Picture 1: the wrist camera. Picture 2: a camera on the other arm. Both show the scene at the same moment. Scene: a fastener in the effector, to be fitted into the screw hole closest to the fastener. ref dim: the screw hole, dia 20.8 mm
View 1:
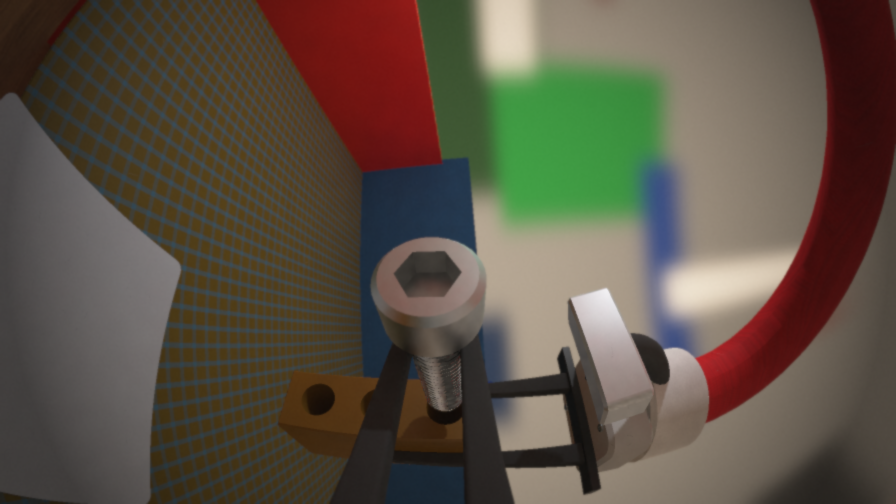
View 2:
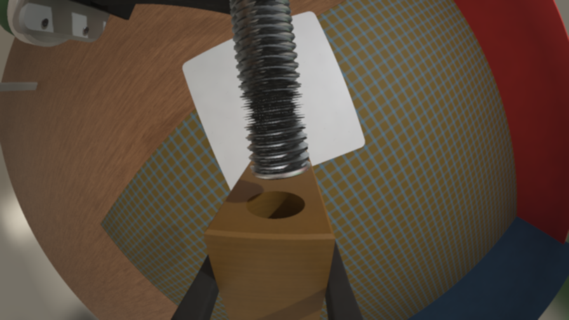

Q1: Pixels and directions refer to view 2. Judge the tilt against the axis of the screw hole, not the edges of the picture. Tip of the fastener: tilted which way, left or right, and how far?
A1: 7° to the right
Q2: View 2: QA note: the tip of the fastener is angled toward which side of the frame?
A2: Right
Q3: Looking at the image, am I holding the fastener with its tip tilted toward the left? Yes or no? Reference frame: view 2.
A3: No
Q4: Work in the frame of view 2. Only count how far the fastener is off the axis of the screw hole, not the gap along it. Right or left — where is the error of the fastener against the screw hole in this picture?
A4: Right
